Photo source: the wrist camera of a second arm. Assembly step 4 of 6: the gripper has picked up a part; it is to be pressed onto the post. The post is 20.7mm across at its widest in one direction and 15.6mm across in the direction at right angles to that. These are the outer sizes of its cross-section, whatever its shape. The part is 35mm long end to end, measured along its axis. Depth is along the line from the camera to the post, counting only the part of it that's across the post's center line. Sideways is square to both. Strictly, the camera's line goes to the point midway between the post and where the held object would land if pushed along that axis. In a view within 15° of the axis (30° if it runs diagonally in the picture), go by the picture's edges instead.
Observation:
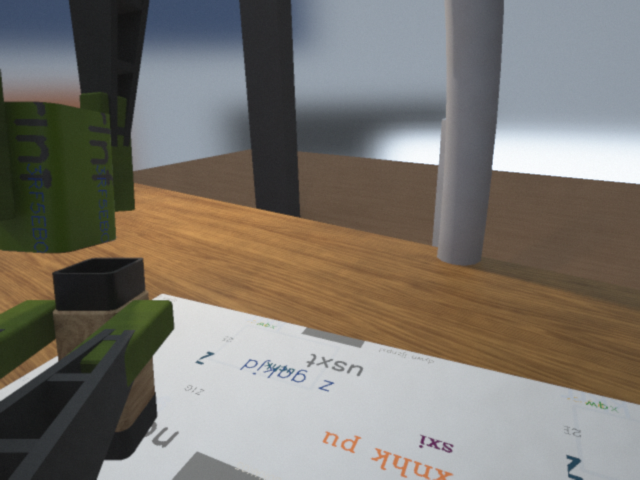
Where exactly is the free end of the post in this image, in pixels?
(101, 264)

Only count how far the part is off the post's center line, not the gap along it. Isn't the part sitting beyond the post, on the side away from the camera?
Yes

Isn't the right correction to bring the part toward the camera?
Yes

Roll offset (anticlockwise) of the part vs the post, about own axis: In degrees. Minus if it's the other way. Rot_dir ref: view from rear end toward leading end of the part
-8

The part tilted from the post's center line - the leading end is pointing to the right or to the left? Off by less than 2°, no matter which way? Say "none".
none

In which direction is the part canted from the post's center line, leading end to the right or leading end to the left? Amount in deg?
left, 1°

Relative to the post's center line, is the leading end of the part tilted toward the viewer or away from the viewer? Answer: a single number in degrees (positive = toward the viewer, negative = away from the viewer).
-1

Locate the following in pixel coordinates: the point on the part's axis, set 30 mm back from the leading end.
(53, 127)

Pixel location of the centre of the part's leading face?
(62, 244)

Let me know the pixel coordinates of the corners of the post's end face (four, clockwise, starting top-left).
(47, 274), (92, 257), (146, 257), (112, 274)

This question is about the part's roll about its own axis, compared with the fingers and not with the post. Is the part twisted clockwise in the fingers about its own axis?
no

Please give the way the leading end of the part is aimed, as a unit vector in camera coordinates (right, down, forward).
[-0.03, 0.98, 0.18]

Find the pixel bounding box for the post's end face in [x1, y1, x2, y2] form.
[47, 257, 146, 274]

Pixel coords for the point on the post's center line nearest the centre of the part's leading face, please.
(99, 244)

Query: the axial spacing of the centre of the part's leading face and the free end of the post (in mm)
5.5 mm

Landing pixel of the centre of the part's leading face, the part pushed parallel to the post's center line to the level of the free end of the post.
(64, 264)

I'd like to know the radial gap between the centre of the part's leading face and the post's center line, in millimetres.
10.6 mm
